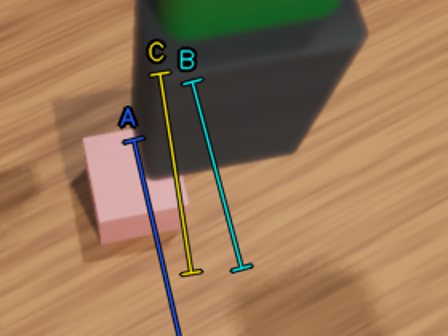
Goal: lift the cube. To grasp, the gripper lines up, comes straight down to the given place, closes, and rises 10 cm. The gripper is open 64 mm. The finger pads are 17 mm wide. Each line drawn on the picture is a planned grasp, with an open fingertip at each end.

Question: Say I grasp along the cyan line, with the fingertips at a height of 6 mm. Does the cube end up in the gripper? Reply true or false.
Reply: false
